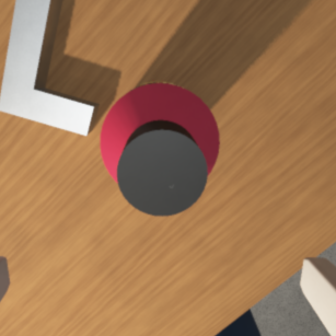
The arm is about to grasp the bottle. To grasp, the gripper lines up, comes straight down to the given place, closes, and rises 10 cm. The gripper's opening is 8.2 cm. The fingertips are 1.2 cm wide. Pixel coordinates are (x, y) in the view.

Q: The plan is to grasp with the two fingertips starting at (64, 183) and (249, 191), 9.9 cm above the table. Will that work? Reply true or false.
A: false
